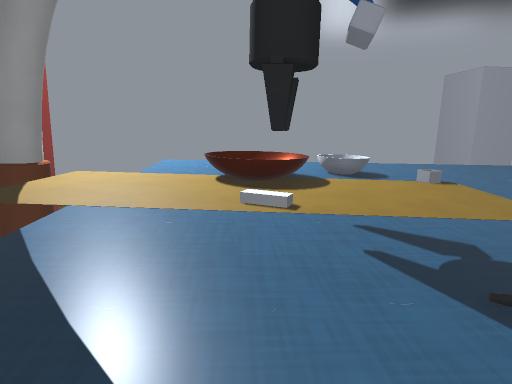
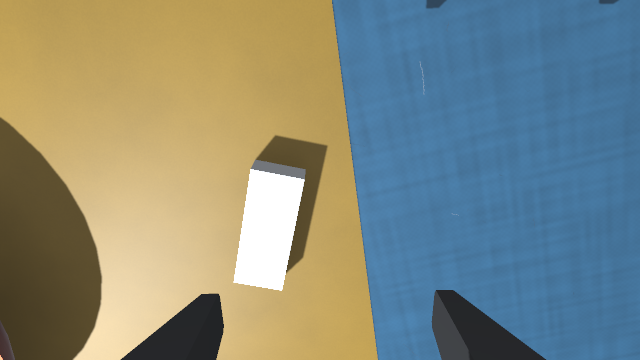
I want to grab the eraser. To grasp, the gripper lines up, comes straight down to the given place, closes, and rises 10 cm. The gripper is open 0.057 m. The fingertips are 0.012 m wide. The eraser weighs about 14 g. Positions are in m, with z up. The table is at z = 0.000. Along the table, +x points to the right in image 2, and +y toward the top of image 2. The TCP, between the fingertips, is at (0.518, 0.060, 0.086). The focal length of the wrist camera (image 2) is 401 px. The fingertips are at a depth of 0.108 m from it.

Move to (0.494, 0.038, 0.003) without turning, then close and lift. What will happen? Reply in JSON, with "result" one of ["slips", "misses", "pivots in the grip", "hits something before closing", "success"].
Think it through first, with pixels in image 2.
Open fingertips: (217, 232) and (334, 230)
Their height above the table: 0.003 m
Way in: clear.
The fingers overlap it by 0.010 m from their tips.
Width at the pads: 0.025 m
Once gripped, the pads press on it head-on.
Weight: about 14 g
Center of mass: (268, 226), 0.005 m horizontally from the middle of where it's gripped
The pads can hold that.
Answer: {"result": "success"}

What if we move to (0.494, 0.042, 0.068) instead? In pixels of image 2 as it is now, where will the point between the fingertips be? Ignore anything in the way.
(256, 317)

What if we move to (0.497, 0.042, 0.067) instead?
(263, 313)
